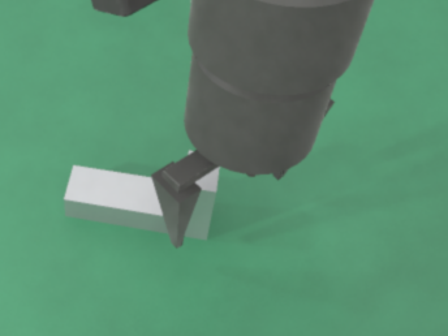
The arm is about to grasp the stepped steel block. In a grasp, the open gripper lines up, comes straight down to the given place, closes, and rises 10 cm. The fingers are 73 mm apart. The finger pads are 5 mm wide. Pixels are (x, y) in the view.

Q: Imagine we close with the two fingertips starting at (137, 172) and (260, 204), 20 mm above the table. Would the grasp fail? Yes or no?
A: No
